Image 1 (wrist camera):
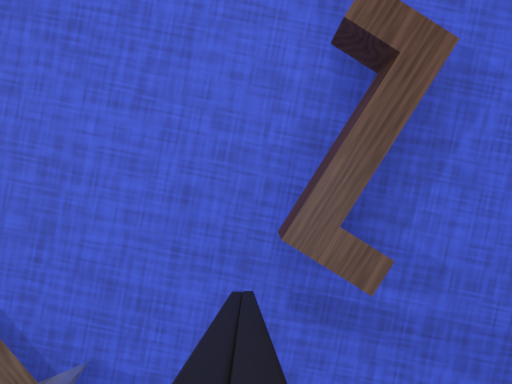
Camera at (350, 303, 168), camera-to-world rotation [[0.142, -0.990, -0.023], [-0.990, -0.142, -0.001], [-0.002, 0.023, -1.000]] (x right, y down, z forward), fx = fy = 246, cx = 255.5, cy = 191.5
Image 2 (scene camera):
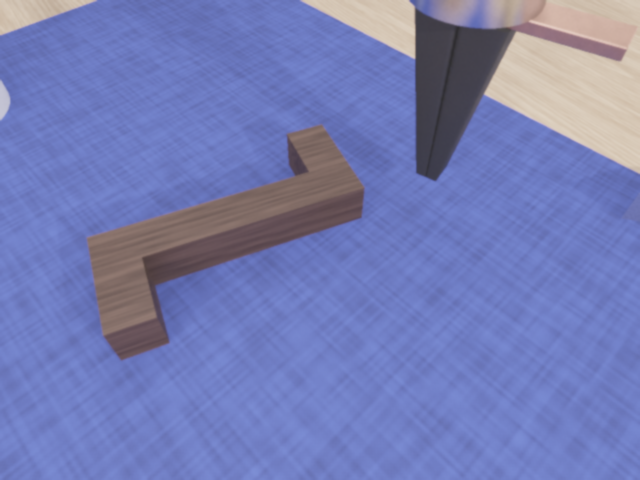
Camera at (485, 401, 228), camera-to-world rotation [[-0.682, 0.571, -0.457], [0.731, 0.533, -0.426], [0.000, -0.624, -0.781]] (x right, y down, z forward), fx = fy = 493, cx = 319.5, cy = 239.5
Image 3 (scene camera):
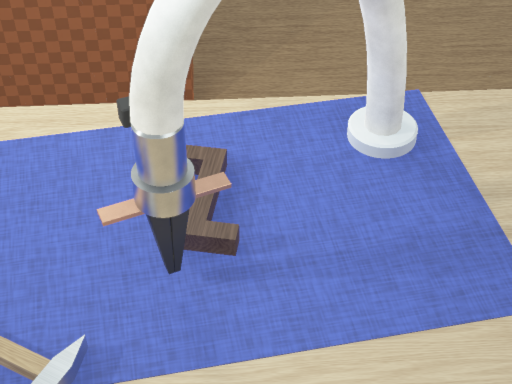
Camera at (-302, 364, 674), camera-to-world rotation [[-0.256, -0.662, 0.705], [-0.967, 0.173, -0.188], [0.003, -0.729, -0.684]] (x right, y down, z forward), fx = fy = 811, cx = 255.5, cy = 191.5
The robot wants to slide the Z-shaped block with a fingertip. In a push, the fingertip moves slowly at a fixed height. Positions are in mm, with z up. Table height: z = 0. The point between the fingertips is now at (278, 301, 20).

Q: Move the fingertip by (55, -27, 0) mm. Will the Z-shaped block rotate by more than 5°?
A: No

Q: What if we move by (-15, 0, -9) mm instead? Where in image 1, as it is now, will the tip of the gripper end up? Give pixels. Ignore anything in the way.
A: (240, 318)

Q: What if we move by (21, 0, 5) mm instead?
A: (247, 272)

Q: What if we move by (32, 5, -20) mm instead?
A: (243, 242)
